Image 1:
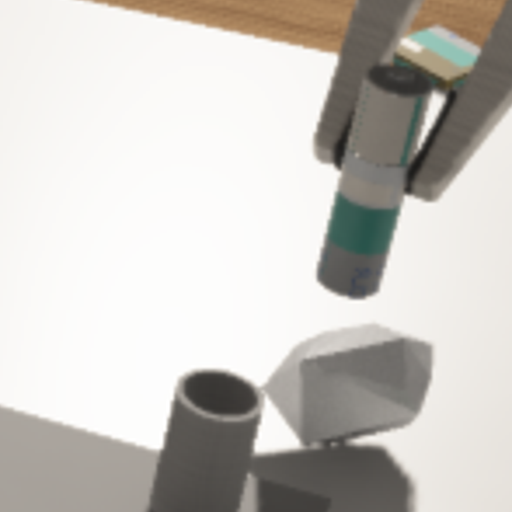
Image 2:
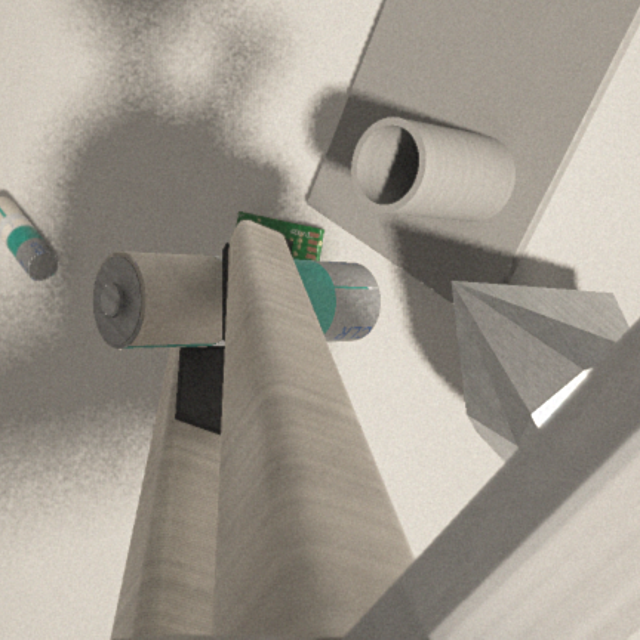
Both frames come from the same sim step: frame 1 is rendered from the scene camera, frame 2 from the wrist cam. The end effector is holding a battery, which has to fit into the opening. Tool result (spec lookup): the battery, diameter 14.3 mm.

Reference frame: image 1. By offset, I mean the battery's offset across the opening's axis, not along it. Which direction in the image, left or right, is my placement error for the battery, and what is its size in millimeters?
Right, 20.5 mm

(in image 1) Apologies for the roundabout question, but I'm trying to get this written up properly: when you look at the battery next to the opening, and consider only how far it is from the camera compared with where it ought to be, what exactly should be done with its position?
Move it closer to the camera

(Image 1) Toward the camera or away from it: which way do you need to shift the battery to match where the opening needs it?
Toward
